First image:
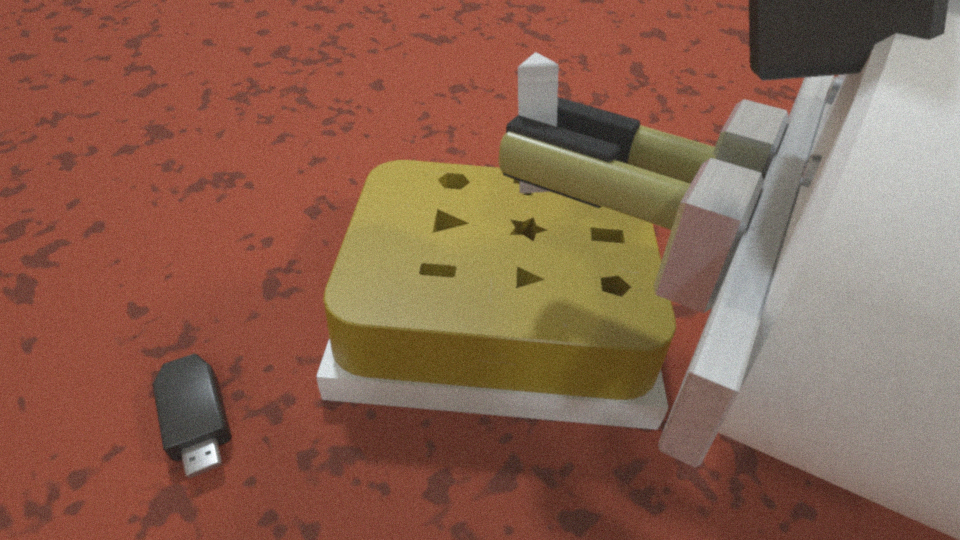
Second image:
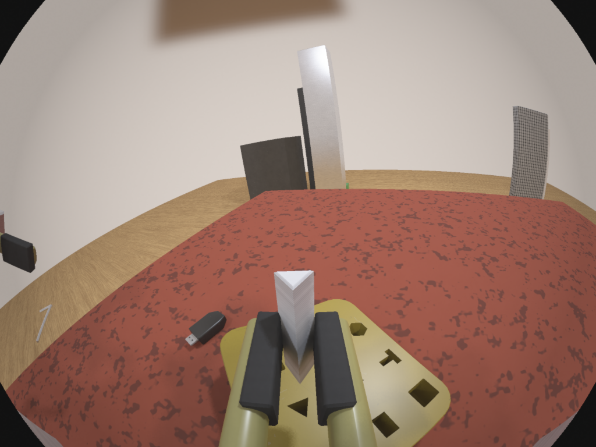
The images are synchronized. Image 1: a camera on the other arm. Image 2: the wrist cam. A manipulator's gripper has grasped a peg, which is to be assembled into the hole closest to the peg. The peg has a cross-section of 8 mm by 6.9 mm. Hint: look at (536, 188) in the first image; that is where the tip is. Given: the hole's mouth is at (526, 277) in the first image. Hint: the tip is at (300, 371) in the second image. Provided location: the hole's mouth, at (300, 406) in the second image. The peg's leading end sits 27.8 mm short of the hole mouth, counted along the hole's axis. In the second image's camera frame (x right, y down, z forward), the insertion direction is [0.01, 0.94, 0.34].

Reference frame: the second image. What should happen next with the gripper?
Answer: Tilt the peg's back end 2° right and 6° towards the camera, pivoting on its tip. Twist it 26° counterclockwise, as seen from its back end. Shift the peg 1 mm towards the camera. Then slide it straight in.

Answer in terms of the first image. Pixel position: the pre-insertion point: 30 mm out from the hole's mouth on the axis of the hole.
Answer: (540, 180)

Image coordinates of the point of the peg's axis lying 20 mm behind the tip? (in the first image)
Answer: (536, 107)

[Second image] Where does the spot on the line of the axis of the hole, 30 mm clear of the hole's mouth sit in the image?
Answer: (301, 369)

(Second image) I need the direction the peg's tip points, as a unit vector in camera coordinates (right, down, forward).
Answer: [0.05, 0.97, 0.24]

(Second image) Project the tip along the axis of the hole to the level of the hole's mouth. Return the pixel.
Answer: (299, 405)

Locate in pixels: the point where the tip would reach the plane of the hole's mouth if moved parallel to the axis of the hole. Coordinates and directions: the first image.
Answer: (523, 277)
